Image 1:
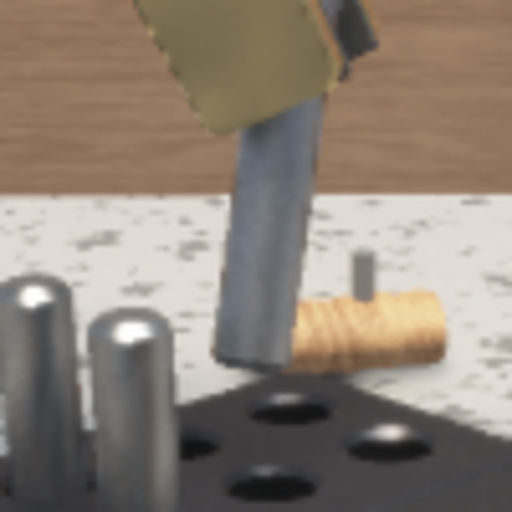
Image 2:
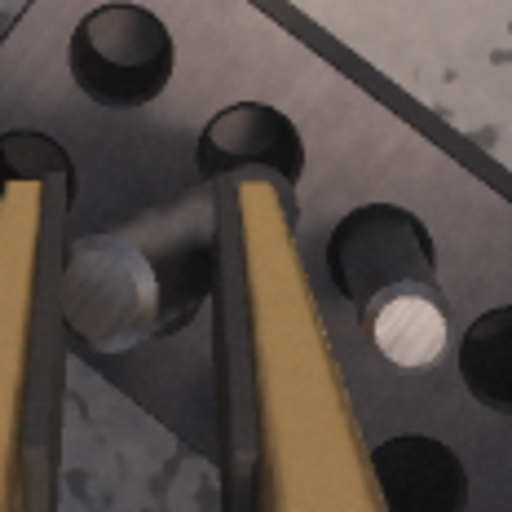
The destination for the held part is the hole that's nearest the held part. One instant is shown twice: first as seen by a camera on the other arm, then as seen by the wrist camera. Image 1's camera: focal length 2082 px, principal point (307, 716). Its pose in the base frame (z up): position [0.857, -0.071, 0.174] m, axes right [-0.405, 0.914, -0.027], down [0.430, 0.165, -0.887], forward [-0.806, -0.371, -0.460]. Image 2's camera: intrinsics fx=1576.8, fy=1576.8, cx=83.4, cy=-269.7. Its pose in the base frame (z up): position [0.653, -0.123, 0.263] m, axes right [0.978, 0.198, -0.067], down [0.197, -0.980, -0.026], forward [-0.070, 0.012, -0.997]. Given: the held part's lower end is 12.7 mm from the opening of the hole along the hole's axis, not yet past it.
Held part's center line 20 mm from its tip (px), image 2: (194, 242)
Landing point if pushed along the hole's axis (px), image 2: (254, 173)
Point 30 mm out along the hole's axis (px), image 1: (261, 204)
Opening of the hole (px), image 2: (250, 155)
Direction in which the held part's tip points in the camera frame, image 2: [0.38, 0.12, 0.92]
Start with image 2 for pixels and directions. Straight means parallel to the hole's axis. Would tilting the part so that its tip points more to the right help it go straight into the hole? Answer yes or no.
no
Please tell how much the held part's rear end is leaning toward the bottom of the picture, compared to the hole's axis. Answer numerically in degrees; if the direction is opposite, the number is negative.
-5.6
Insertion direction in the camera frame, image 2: [0.07, 0.03, 1.00]
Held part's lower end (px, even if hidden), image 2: (260, 206)
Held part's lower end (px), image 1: (249, 370)
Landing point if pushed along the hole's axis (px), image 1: (253, 484)
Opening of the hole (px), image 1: (271, 483)
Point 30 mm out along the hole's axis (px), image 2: (263, 239)
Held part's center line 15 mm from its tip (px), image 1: (268, 225)
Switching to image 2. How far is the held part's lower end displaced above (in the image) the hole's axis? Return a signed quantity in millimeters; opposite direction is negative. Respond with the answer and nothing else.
-2
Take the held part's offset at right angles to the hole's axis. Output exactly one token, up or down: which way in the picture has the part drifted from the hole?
down
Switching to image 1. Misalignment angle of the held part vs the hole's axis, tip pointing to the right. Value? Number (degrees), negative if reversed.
-10.0
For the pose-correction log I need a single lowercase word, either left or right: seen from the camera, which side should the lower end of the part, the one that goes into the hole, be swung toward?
right
